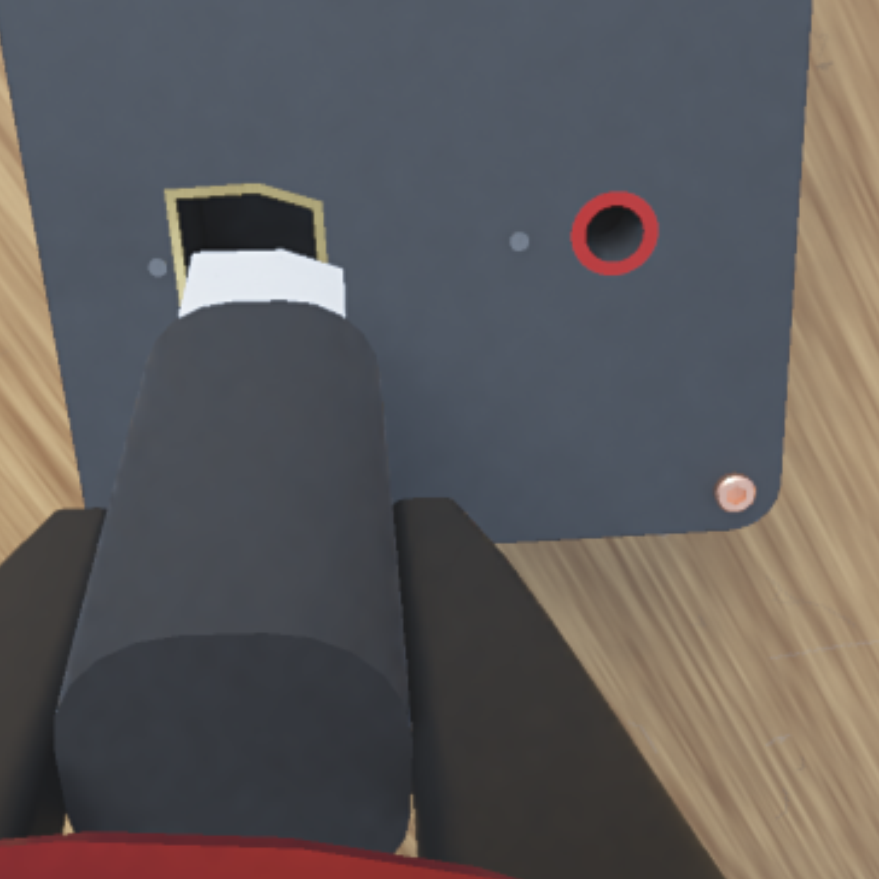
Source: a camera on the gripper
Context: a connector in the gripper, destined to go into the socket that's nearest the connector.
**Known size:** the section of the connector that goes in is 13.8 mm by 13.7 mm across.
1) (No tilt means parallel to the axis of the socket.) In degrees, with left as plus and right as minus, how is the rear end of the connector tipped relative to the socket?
-4°
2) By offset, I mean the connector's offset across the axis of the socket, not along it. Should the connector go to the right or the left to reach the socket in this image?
The left
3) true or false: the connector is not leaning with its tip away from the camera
true
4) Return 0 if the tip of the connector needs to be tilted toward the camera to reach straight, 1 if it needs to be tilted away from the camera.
1
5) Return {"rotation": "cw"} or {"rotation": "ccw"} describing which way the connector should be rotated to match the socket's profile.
{"rotation": "ccw"}
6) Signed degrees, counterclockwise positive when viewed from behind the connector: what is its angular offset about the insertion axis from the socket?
-3
